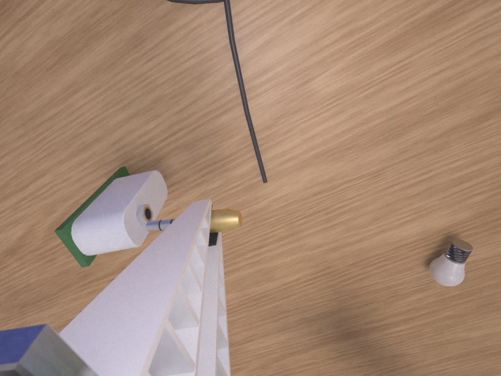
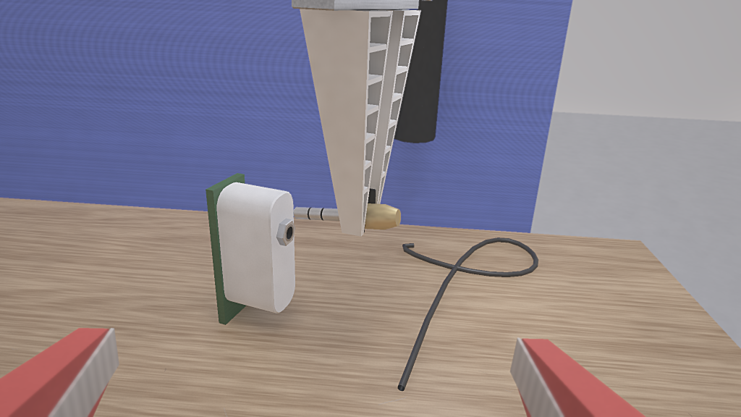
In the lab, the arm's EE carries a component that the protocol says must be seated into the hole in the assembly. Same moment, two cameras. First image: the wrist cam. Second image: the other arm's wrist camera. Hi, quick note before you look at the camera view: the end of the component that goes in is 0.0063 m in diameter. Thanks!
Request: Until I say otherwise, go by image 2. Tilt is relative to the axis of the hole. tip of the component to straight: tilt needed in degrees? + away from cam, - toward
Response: -5.0°
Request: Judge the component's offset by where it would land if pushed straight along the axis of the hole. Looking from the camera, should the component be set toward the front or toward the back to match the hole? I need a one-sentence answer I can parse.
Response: It should be set toward the back.
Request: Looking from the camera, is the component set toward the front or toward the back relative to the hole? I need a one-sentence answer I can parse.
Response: It is set toward the front.
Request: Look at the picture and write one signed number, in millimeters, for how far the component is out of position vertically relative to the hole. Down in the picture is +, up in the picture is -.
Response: -11.1 mm
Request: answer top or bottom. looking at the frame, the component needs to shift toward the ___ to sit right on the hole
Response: bottom
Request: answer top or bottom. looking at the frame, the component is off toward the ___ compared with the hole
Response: top
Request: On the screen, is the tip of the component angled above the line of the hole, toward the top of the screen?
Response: No
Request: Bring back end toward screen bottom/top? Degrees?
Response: Toward screen bottom, 7.1°
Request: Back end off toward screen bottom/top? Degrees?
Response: Toward screen top, 7.1°
